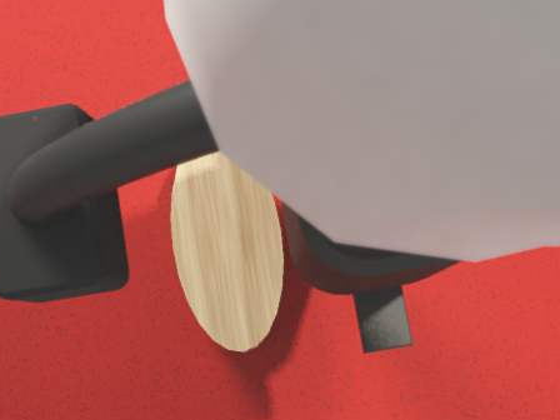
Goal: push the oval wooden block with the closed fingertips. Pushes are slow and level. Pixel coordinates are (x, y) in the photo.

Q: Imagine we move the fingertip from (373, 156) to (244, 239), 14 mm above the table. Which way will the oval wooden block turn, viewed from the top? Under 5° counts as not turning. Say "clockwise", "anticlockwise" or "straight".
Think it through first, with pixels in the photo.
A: In the photo, it goes mostly left.
The center of mass is at (228, 245).
The push's line passes through the center of mass.
Pushing left, through the center of mass, slides it with almost no turn.
Answer: straight
